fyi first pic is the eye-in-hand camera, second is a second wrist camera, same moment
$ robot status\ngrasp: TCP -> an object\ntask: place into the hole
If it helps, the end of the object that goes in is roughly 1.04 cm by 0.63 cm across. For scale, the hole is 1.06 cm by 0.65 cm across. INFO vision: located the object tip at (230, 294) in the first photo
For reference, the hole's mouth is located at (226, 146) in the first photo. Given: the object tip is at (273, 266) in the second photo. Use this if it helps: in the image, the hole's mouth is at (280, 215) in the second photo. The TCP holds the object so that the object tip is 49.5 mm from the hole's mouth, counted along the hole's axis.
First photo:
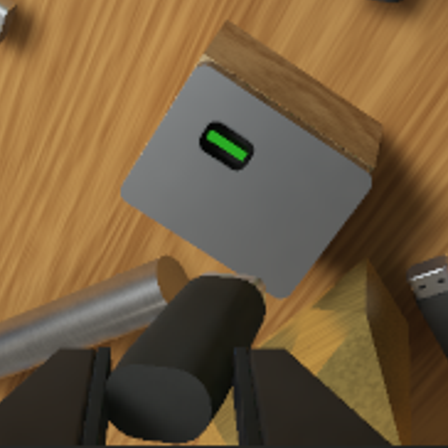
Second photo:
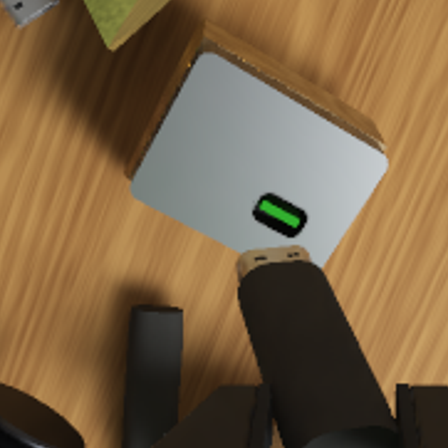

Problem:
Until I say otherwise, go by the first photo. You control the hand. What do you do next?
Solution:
Tilt the object's rear end 8° right and 5° down in the image, pivoting on its leading end. Roll it 32° clockwise, as seen from its rear end. Shift the object 3.6 mm left and 11.7 mm up in the image. Then guide it straight in.
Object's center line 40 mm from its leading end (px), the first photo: (160, 397)
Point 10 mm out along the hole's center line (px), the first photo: (223, 157)
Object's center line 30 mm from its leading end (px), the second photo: (323, 392)
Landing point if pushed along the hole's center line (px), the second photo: (259, 158)
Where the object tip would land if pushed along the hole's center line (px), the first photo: (243, 205)

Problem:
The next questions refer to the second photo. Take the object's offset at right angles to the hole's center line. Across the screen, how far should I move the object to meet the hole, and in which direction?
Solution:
2.4 mm to the right

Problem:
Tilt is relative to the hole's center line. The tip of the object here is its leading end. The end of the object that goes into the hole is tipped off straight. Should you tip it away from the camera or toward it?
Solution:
away

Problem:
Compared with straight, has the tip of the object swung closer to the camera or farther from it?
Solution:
closer
